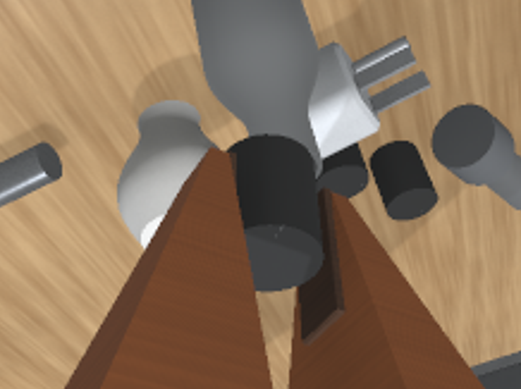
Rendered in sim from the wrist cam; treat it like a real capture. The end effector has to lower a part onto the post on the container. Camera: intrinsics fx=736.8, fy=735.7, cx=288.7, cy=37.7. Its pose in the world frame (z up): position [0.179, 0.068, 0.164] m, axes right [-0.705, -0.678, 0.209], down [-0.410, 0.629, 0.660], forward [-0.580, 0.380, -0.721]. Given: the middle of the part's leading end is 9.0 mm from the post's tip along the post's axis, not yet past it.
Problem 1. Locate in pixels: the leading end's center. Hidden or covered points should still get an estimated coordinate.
(266, 167)

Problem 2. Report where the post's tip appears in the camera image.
(291, 172)

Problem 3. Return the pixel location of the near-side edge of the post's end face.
(286, 152)

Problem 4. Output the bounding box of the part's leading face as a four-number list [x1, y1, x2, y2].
[218, 133, 313, 199]

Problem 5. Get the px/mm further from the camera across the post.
2.6

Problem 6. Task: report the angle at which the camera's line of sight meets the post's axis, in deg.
54

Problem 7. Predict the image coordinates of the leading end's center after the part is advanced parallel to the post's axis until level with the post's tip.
(258, 133)

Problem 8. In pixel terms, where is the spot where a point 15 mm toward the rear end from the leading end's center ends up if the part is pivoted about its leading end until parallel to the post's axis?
(281, 230)

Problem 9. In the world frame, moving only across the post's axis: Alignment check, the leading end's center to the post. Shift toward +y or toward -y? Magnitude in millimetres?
5.9 mm +y

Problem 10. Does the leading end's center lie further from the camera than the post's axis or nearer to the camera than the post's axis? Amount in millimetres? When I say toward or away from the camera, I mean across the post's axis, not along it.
15.9 mm nearer

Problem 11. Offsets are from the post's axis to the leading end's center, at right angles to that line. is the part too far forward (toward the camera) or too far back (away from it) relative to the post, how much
too far forward, 15.9 mm

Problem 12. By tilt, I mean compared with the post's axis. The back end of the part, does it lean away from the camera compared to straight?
No

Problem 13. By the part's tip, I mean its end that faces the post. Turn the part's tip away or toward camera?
toward

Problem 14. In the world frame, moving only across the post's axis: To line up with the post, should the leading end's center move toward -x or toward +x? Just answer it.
-x

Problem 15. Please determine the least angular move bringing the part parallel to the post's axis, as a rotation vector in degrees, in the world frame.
[2, -11, 0]

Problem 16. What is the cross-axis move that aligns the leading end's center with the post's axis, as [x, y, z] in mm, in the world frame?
[-15.5, 5.9, 0.0]

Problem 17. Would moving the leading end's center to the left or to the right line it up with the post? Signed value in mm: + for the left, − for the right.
-4.8

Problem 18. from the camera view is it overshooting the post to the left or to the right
to the left
